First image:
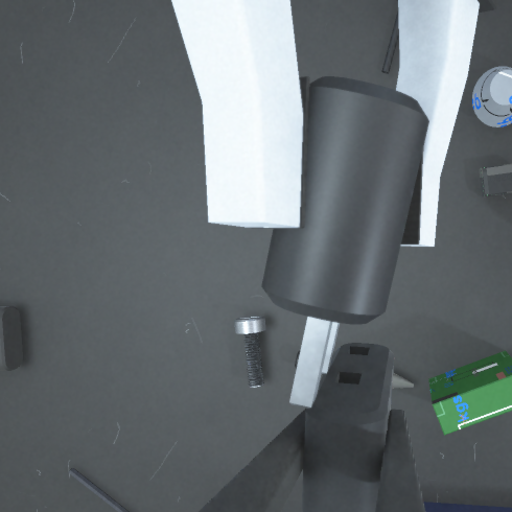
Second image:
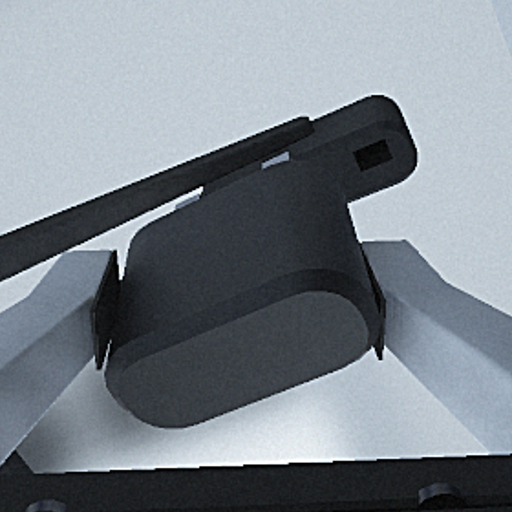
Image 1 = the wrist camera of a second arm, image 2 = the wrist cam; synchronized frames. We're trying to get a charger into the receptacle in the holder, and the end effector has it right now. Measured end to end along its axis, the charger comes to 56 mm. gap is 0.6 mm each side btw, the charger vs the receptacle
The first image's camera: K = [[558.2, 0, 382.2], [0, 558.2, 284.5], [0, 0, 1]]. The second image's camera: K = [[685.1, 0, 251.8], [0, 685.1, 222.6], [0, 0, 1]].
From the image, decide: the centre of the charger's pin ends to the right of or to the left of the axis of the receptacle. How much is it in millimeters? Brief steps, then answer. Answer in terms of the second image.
Leading end at (234, 184), receptacle at (326, 174)
Gap along the axis ≈ 0.9 mm
Pushed straight in, it lands at (234, 182)
Its miss has a component of 90.2 px left
Scale that way ≈ 4.49 px/mm
Offset = 90.2 / 4.49 = 20.1 mm
Answer: 20.1 mm left
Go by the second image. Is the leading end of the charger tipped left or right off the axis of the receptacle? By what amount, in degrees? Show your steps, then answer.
Leading end at (234, 184)
50 mm back along its center line: (239, 339)
If it were straight, that would be at (206, 308)
The difference has a component of 34.6 px right
At about 6.21 px/mm, that's 34.6 / 6.21 = 5.6 mm
Its tail end leans asin(5.6 / 50) = 6° that way, so its leading end points left
Answer: 6° left
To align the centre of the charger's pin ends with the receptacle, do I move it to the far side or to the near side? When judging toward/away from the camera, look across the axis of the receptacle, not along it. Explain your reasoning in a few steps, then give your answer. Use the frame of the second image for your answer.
The second image: leading end at (234, 184), receptacle at (326, 174)
The first image: leading end at (311, 384), receptacle at (354, 363)
Let g be the gap along the axis, d the offset away from the second image's camera, and s the offset to the right in the second image
s ≈ -20.1 mm
In the second image it looks 0.4 mm out along the axis: 0.38 g + 0.91 d + 0.16 s = 0.4
In the first image it looks -4.7 mm out along the axis: 0.96 g - 0.17 d + 0.24 s = -4.7
Solving: g = 0.8 mm, d = 3.6 mm
Answer: near side
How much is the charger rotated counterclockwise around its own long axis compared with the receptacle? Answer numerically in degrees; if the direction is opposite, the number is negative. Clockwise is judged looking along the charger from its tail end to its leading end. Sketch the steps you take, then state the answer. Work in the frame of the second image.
Across its leading end, its midline runs from (179, 210) to (291, 157)
Matched to the receptacle, that would run from (179, 208) to (292, 158)
So it's rolled about 1° counterclockwise
Answer: +1
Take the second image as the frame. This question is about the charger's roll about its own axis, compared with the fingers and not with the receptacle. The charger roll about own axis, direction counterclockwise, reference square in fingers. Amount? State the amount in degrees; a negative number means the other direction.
+27
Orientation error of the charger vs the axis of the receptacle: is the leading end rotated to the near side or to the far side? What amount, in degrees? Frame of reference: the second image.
7° to the near side
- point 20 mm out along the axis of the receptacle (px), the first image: (358, 279)
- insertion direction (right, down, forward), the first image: [-0.06, 0.99, 0.16]
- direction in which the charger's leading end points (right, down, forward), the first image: [-0.22, 0.97, 0.12]
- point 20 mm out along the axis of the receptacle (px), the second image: (328, 213)
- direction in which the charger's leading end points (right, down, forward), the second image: [-0.04, -0.55, 0.83]
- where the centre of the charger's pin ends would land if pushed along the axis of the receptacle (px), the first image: (311, 388)
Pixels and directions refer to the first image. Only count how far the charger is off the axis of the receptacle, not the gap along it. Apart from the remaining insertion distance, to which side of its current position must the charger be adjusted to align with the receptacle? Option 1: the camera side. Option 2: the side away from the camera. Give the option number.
2
